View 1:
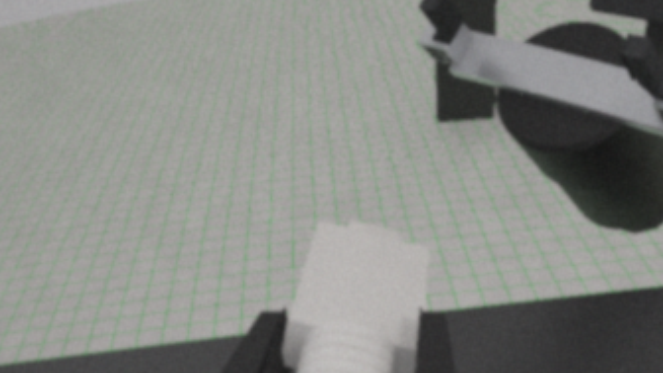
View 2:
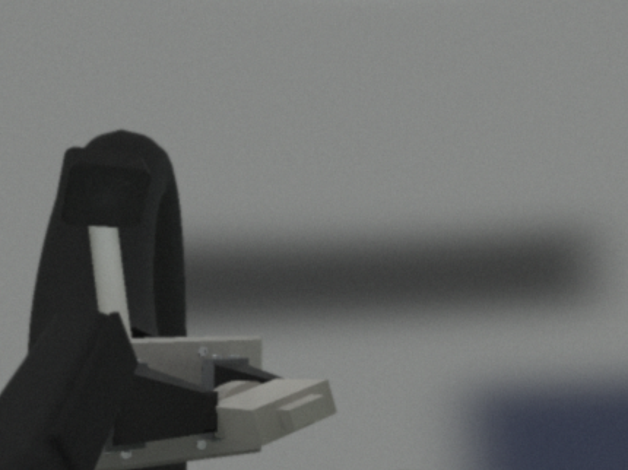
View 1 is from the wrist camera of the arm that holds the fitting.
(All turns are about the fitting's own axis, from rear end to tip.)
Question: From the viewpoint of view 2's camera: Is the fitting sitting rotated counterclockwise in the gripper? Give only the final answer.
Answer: yes
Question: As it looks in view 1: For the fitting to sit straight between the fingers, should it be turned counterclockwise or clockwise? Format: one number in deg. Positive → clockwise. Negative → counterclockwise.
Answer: -16.6
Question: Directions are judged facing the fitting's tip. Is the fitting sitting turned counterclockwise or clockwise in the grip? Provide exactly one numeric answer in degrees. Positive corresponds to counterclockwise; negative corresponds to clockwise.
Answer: 16.6
